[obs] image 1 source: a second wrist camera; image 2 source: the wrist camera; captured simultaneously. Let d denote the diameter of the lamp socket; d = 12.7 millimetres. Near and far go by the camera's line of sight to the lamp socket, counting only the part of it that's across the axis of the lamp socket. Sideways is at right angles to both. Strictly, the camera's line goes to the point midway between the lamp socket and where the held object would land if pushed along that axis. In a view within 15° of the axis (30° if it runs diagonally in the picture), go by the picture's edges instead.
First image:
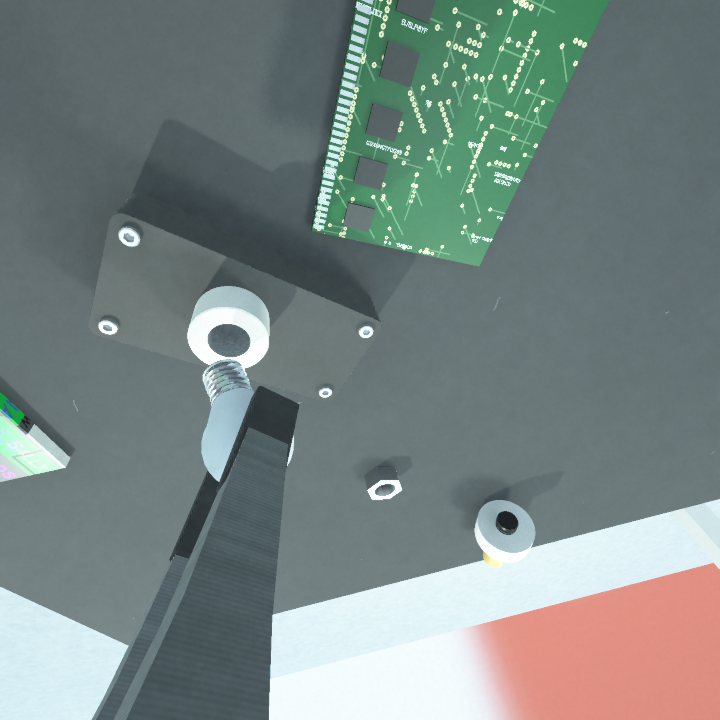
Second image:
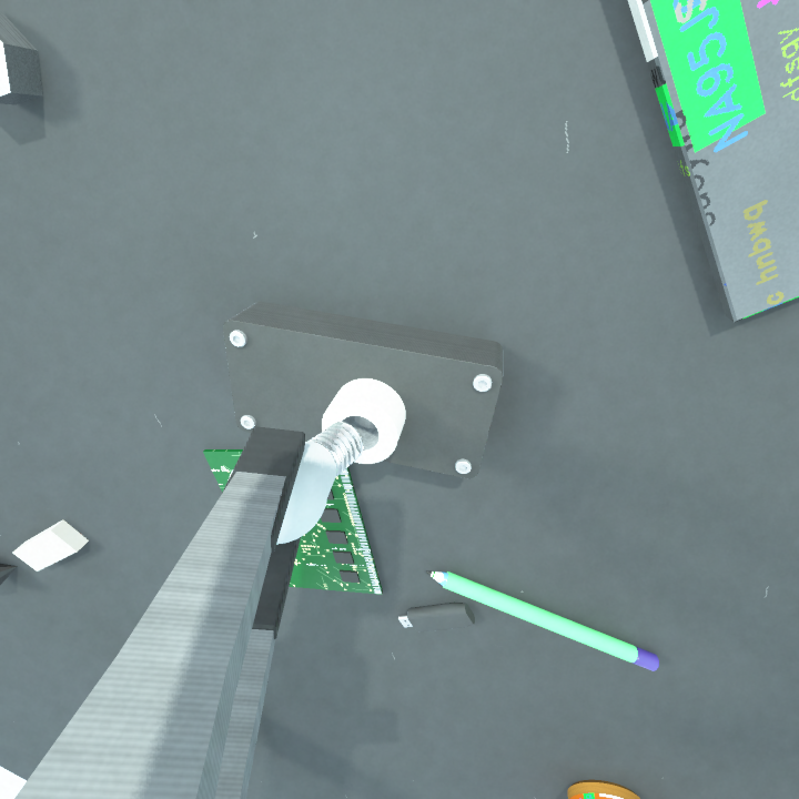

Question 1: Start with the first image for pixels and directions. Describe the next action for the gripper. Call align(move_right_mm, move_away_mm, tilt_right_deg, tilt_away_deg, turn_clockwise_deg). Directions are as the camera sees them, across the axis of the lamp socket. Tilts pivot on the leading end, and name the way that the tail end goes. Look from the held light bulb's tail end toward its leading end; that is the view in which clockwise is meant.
align(0.4, -4.6, -20, -4, 0)

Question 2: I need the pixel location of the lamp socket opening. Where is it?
(229, 341)

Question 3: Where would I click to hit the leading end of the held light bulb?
(223, 372)

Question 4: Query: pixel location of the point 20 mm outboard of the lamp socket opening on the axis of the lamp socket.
(222, 384)

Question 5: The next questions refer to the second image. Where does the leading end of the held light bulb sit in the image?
(347, 439)

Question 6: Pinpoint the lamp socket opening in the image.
(358, 433)

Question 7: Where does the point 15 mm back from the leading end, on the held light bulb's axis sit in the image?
(310, 468)

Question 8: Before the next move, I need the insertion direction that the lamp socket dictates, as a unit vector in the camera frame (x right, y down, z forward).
[0.20, -0.51, 0.83]

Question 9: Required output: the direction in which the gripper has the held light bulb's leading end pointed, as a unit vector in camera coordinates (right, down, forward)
[0.53, -0.42, 0.74]

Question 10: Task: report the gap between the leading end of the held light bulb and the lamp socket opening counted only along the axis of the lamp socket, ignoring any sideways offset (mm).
9.7

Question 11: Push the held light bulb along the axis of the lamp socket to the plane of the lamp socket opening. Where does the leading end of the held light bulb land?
(357, 420)

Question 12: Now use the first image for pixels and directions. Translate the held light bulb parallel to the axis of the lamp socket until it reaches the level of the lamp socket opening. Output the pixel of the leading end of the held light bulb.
(226, 352)

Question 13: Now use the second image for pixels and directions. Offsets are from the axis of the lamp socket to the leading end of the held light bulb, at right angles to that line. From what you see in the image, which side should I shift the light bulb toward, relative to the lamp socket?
The right

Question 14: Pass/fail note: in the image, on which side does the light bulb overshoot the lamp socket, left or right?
Left
